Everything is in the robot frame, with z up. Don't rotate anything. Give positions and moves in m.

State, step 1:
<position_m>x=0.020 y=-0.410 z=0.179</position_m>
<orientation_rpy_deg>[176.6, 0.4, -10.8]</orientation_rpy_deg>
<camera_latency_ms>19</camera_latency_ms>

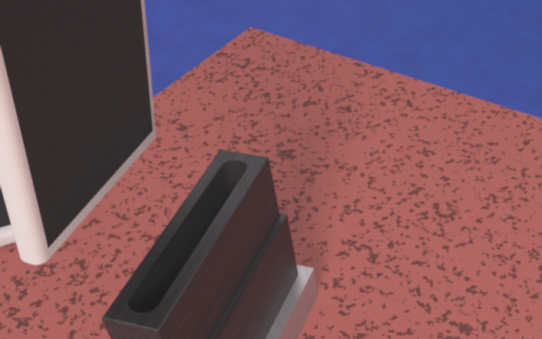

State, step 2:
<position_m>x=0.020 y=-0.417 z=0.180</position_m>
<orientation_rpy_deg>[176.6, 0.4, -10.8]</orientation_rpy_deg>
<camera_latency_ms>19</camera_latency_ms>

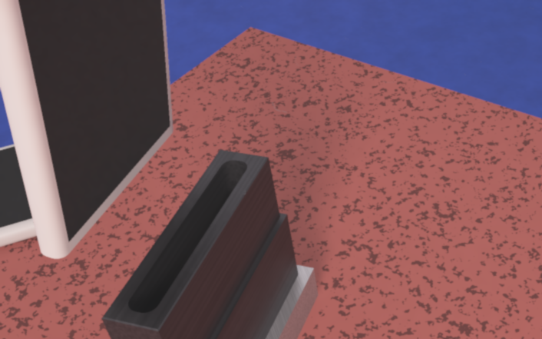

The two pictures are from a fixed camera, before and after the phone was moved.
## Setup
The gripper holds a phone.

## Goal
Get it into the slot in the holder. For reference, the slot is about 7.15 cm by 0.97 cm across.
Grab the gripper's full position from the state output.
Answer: x=0.020 y=-0.417 z=0.180
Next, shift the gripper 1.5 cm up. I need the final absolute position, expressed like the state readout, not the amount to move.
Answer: x=0.020 y=-0.417 z=0.195
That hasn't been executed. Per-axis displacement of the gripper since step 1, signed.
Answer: x=0.000 y=-0.007 z=0.001
